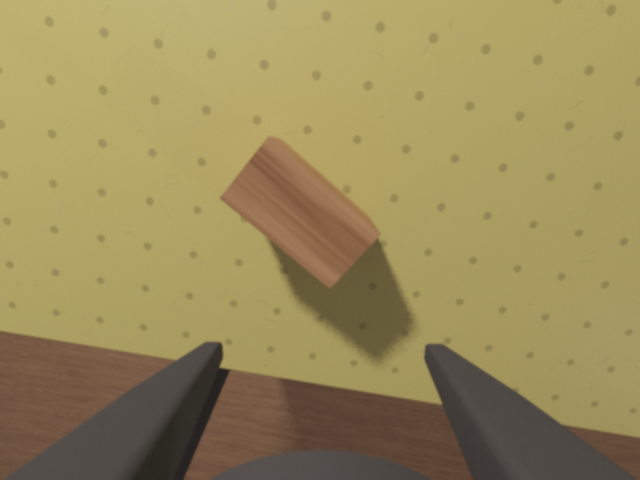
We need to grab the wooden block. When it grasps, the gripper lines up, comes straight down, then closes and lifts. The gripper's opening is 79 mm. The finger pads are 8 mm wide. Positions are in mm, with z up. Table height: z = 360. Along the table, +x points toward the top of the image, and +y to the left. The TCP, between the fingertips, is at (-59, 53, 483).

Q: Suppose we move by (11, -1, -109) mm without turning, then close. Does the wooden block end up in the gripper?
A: No.
